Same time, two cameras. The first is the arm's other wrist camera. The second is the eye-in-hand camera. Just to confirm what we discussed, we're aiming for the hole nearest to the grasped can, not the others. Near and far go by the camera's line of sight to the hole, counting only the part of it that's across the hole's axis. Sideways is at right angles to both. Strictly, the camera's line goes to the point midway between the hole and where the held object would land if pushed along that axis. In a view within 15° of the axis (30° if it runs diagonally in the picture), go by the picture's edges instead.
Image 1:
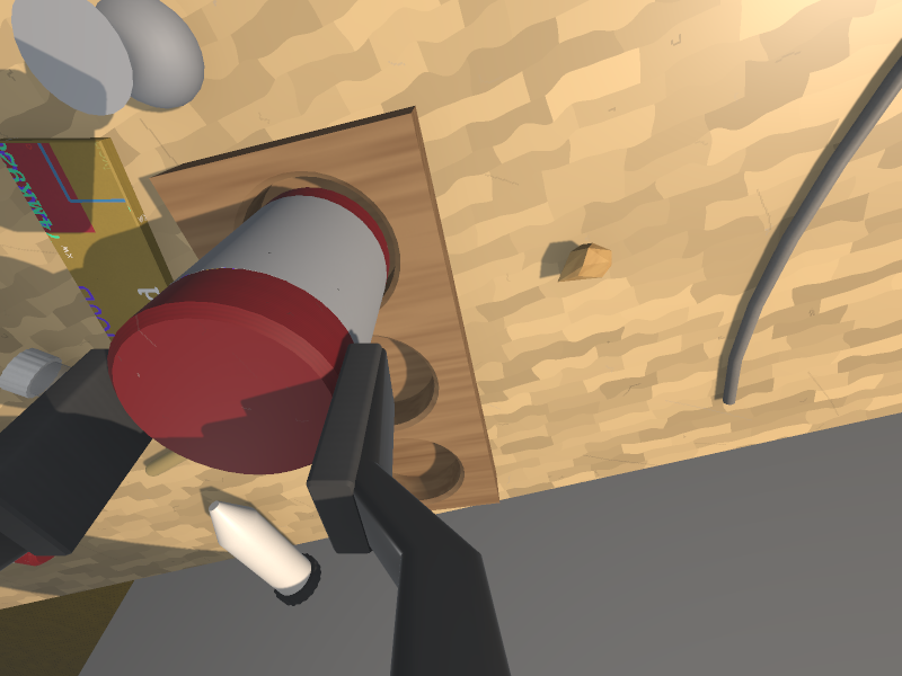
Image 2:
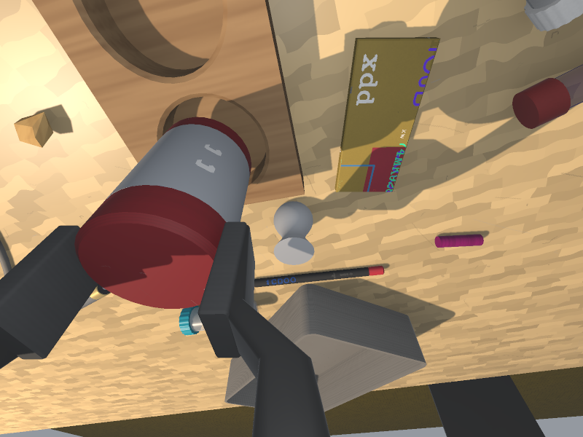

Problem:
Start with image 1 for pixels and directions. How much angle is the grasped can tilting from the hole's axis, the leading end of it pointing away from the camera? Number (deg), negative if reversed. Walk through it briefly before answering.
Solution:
If it were straight, the grasped can would be seen about 28° from end-on
It's seen about 28° from end-on
Its rear end leans 28 - 28 = 0°
So: 0
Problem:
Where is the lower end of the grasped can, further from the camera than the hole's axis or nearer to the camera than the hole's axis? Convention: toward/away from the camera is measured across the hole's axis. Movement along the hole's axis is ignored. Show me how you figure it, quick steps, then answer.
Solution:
Image 1: leading end at (323, 254), hole at (318, 257)
Image 2: leading end at (208, 159), hole at (214, 152)
Let g be the gap along the axis, d the offset away from image 1's camera, and s the offset to the right in image 1
s ≈ 0.9 mm
In image 1 it looks -1.9 mm out along the axis: 0.49 g + 0.87 d - 0.01 s = -1.9
In image 2 it looks 4.8 mm out along the axis: 0.5 g - 0.86 d - 0.08 s = 4.8
Solving: g = 3.1 mm, d = -3.9 mm
So: nearer
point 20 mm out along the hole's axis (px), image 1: (301, 284)
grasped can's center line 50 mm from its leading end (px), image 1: (271, 340)
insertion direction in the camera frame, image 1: [0.01, -0.59, 0.81]
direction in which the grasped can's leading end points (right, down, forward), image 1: [0.01, -0.58, 0.81]
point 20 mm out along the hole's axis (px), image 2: (205, 172)
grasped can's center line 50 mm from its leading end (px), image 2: (177, 224)
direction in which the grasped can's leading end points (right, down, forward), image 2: [0.01, -0.66, 0.76]
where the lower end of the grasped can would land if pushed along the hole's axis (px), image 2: (209, 157)
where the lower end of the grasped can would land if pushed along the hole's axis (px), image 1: (326, 250)
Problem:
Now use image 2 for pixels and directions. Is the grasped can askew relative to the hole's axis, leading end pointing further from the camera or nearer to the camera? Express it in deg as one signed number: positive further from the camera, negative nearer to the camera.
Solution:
0
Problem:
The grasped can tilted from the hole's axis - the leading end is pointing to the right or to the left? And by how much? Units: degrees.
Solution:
0 degrees
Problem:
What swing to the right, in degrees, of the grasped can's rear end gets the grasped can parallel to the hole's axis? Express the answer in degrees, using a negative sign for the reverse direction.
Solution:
0
